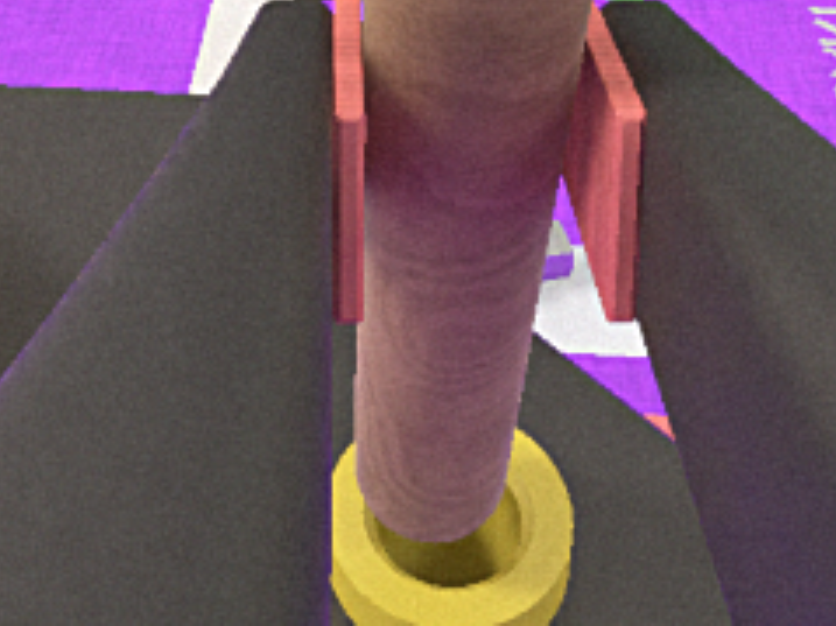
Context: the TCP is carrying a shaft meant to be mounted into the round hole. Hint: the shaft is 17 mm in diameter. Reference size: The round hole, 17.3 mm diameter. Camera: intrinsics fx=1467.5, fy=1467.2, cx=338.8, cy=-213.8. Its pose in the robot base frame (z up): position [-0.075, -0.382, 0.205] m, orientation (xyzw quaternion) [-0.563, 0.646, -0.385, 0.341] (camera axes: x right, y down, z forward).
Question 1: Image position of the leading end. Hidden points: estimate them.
x=430, y=467
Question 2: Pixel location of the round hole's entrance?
x=448, y=510
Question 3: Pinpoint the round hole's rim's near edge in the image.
x=446, y=579
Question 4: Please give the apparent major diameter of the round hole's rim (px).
148 px
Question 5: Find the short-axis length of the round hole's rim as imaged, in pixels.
131 px
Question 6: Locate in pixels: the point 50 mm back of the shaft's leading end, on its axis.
x=453, y=227
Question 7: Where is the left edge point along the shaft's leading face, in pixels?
x=365, y=461
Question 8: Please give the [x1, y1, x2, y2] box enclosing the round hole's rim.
[375, 446, 522, 579]
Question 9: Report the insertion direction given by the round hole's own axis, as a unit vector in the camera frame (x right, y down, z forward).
[0.01, 0.88, 0.47]
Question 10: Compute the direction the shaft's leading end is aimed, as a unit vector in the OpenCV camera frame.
[0.00, 0.74, 0.67]
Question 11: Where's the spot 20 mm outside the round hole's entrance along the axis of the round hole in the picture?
x=453, y=392
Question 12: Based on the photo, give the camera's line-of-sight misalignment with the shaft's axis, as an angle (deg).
23°
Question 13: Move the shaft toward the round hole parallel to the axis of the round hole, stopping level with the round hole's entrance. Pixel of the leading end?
x=428, y=526
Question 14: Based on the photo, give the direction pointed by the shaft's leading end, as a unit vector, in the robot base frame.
[0.24, -0.03, -0.97]
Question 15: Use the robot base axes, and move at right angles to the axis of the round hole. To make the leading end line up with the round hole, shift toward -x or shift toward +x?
+x
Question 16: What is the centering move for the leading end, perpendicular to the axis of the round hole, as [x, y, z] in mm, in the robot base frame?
[1.7, -2.7, 0.0]
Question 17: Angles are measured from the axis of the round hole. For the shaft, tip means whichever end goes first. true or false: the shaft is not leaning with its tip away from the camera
false
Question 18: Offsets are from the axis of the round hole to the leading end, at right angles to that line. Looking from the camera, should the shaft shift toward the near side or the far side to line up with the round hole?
Far side
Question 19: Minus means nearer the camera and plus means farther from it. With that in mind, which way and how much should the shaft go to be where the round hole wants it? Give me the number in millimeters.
+2 mm
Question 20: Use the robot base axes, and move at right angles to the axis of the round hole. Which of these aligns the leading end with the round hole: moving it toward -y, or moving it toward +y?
-y
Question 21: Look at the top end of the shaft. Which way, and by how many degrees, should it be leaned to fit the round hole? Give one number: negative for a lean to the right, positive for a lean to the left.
+2°
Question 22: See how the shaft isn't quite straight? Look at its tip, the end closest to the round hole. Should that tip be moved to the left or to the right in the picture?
Right
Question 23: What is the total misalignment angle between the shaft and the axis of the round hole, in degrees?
14°
